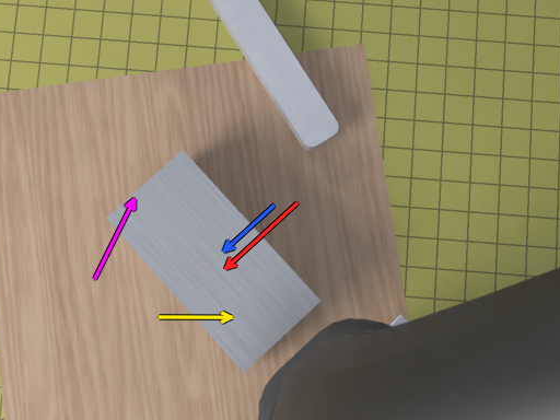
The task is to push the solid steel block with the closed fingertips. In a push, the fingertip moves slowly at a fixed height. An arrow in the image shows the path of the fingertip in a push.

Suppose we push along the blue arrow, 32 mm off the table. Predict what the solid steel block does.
It slides along with almost no turn.
